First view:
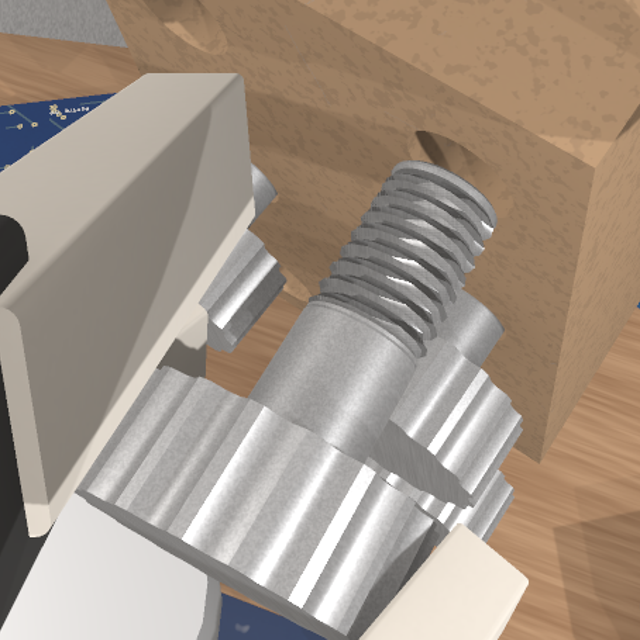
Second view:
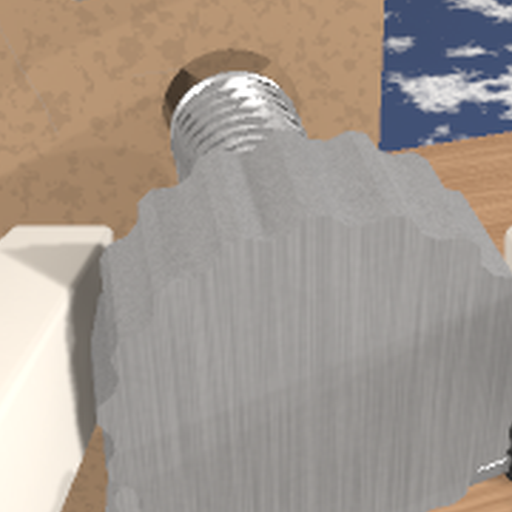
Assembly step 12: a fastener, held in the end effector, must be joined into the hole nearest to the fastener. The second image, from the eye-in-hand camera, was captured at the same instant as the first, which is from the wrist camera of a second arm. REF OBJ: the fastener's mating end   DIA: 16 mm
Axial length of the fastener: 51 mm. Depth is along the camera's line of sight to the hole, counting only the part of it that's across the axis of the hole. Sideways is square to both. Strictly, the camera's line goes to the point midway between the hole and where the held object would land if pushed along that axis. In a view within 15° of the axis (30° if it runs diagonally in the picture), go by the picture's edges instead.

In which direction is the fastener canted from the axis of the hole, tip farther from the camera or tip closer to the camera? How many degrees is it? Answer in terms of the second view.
0°
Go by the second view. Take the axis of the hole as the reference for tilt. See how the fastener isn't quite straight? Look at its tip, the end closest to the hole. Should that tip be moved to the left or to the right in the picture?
Right
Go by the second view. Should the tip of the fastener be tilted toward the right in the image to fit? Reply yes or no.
yes
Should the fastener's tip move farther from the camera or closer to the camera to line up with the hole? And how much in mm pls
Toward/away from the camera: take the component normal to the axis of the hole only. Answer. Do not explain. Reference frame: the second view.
Closer, 0.4 mm
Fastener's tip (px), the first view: [446, 194]
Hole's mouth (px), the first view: [459, 175]
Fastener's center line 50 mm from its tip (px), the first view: [229, 560]
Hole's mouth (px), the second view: [231, 112]
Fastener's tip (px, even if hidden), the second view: [233, 127]
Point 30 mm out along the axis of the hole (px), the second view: [244, 246]
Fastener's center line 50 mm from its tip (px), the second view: [322, 394]
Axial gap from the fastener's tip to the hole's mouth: 3.1 mm
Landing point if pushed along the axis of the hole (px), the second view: [231, 115]
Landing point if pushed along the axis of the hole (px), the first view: [459, 177]
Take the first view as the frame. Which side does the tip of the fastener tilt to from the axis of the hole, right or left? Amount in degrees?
Left, 6°
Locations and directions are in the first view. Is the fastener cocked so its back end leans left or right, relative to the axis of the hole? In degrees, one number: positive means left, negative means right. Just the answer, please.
-6
